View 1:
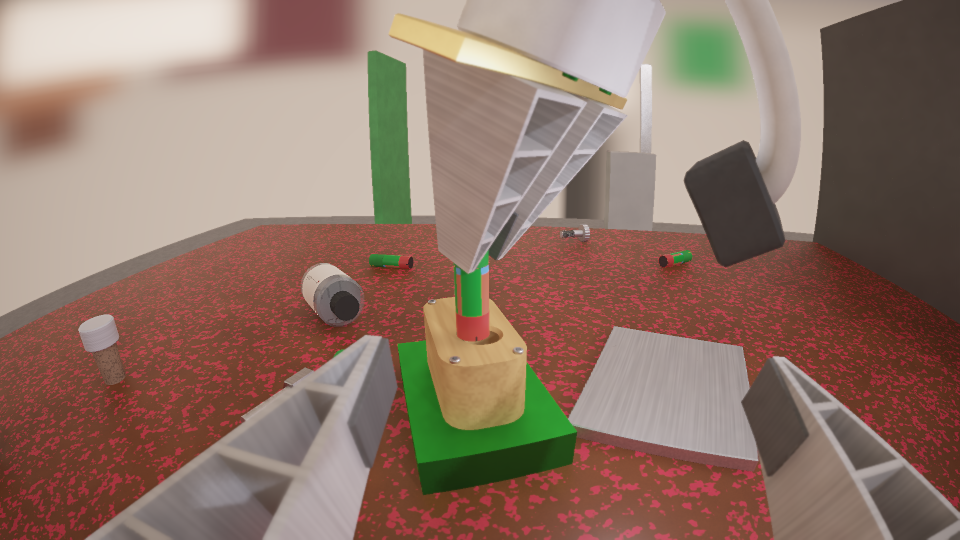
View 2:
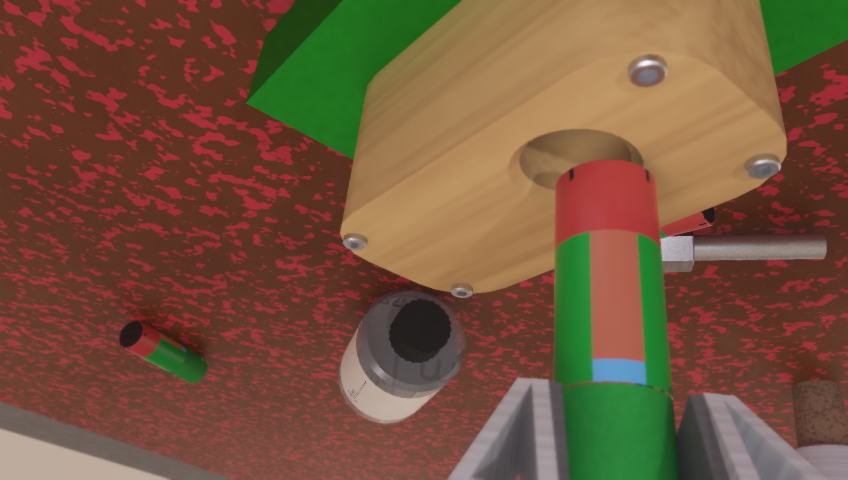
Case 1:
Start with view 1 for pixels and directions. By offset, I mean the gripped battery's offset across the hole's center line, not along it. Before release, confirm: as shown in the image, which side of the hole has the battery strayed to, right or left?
Left

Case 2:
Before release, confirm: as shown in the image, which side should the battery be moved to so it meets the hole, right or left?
Right

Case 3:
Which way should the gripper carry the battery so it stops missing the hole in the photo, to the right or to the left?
It should carry it to the right.

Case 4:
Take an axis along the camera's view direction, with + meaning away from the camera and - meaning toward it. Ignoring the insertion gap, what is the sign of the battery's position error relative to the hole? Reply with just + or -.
-

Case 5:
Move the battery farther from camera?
Yes
